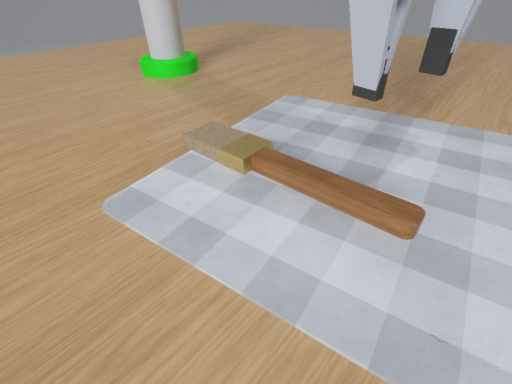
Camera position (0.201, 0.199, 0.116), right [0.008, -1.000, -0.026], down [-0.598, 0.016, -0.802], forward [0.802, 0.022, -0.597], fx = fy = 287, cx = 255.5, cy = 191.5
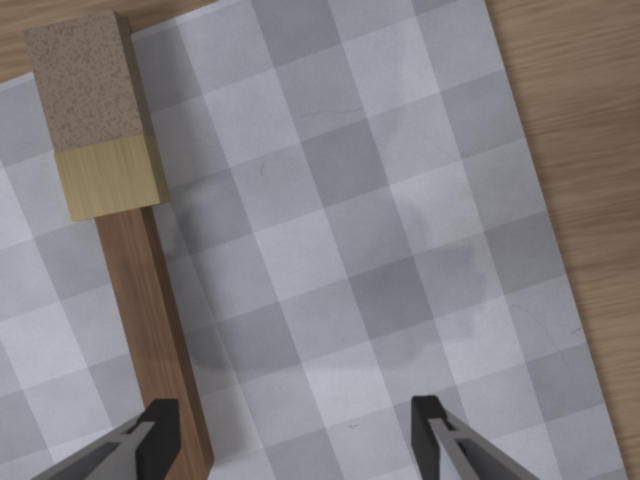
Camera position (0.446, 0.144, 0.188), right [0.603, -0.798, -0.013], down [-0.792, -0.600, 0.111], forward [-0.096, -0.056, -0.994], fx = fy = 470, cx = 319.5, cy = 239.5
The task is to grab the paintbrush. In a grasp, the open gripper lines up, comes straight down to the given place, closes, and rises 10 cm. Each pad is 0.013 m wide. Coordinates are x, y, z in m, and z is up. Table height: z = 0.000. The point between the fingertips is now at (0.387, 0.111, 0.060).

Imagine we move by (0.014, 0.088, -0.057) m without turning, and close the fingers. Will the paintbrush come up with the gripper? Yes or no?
Yes

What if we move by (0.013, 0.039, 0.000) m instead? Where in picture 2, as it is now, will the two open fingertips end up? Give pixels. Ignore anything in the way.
(94, 310) and (329, 306)
